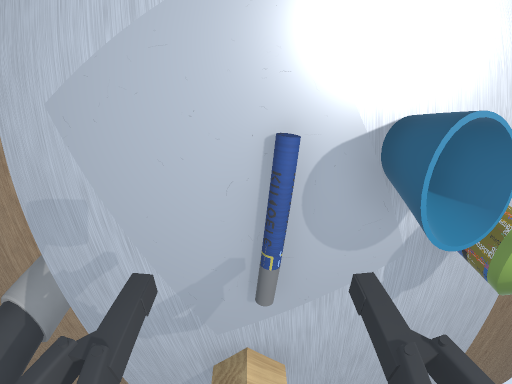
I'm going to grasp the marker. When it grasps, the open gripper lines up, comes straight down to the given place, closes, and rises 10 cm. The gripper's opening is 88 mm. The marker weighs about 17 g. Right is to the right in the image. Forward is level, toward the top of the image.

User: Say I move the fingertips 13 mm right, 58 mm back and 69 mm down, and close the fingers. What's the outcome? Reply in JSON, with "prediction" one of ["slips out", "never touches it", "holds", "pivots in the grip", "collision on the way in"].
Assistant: {"prediction": "never touches it"}

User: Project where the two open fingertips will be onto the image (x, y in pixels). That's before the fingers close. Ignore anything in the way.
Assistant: (212, 282) and (325, 280)

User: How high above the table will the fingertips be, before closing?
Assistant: 20 mm
